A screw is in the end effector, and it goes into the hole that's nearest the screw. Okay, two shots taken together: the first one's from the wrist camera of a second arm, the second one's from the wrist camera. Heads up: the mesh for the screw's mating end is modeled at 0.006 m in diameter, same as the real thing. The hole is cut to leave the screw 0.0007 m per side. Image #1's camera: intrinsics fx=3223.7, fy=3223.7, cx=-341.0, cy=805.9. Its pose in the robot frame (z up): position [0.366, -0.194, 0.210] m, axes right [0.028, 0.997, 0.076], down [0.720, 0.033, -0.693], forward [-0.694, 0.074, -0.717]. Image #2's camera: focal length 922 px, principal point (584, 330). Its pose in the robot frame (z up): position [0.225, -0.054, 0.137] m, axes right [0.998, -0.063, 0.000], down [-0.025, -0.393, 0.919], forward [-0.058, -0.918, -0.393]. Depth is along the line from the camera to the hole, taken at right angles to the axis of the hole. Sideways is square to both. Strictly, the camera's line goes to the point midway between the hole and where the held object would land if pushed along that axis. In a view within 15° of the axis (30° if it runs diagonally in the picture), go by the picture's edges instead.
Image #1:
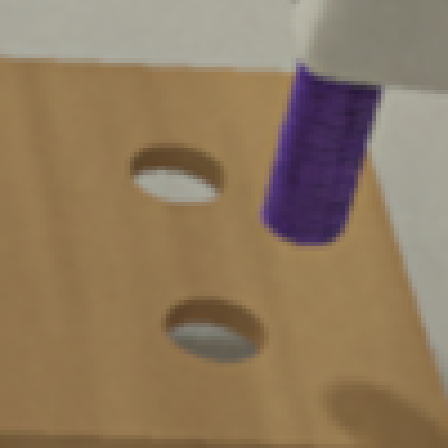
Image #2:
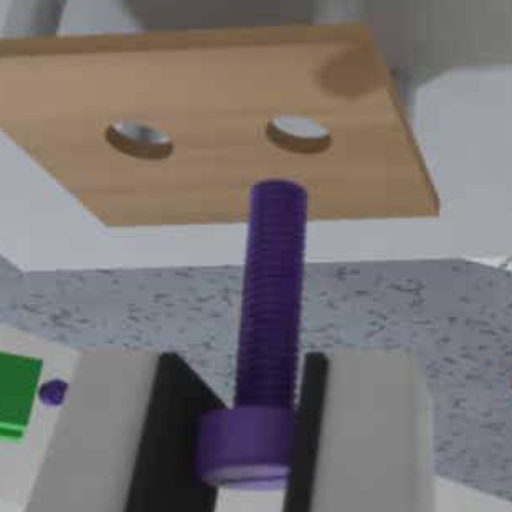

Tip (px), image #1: (302, 220)
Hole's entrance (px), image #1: (216, 329)
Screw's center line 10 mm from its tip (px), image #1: (334, 100)
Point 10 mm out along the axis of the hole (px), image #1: (245, 211)
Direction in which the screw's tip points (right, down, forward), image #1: [-0.05, 0.65, 0.76]
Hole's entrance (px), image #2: (298, 136)
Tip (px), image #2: (280, 192)
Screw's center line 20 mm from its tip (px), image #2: (267, 370)
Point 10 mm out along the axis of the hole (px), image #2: (287, 212)
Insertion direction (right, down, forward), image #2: [0.00, -0.92, 0.39]
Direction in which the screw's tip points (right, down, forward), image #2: [-0.06, -0.93, 0.37]
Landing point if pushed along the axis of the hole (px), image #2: (291, 115)
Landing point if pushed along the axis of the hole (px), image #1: (272, 337)
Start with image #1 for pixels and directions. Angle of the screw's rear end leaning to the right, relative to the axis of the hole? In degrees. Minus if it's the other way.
0
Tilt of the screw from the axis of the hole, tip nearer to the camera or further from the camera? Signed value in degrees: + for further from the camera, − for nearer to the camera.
4
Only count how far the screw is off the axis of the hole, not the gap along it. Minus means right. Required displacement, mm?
3.9 mm
